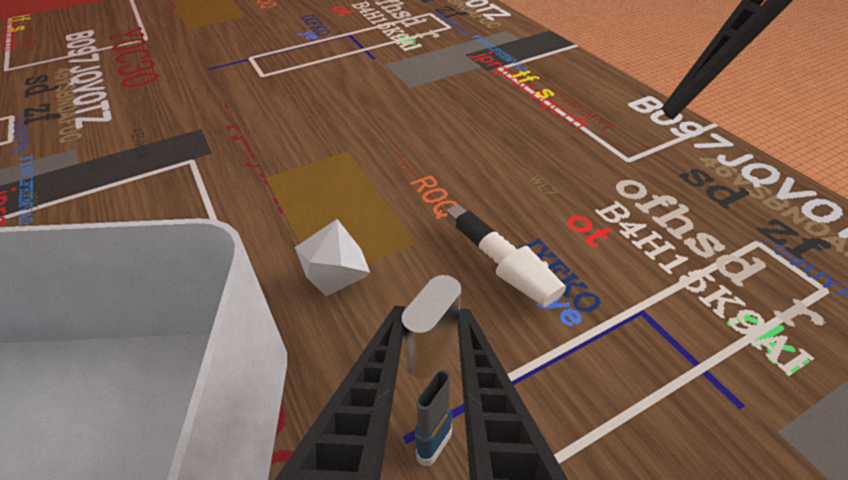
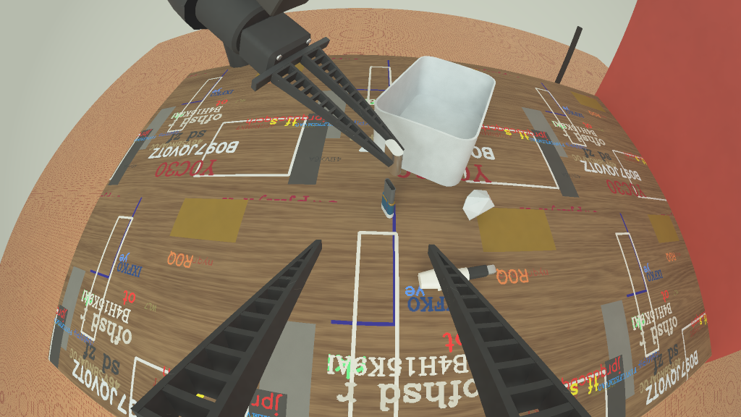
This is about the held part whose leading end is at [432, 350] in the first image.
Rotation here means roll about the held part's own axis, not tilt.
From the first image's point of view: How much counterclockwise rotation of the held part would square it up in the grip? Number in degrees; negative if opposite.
32
